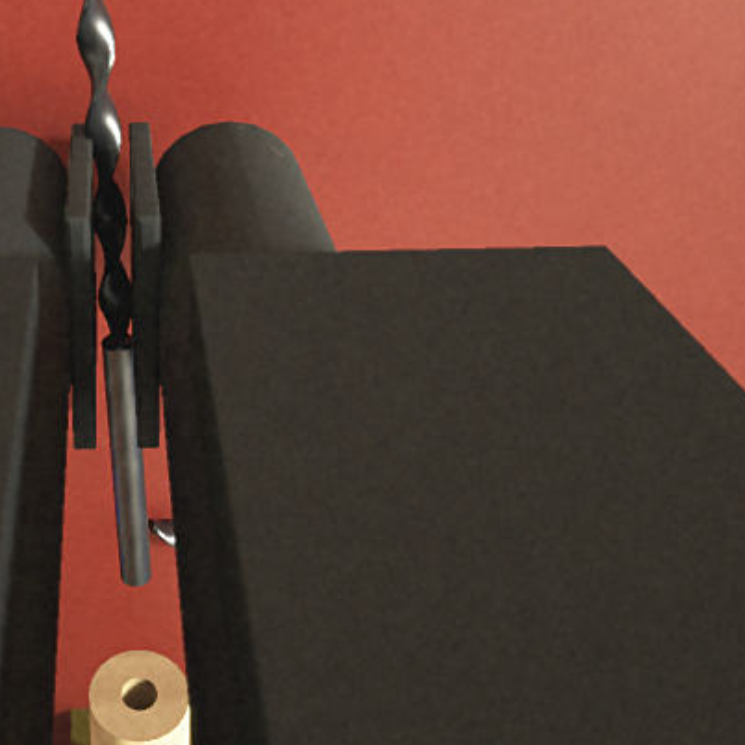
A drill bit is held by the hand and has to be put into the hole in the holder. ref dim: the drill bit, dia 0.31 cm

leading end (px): (136, 577)
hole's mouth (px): (139, 694)
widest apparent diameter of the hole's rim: 36 px
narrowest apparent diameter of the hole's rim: 33 px
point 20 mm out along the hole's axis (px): (138, 547)
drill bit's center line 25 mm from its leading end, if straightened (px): (134, 364)
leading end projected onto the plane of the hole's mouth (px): (137, 688)

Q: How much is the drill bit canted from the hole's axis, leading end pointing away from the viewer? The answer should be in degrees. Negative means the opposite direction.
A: -3

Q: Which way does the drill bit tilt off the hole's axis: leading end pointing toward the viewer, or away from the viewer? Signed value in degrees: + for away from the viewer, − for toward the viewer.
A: -3

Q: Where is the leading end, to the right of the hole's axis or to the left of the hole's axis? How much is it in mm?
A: 0.2 mm left

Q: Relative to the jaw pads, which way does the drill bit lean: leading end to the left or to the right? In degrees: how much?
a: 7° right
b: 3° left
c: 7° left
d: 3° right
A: d

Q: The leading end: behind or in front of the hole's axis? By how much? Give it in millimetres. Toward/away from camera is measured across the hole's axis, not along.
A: 0.6 mm behind
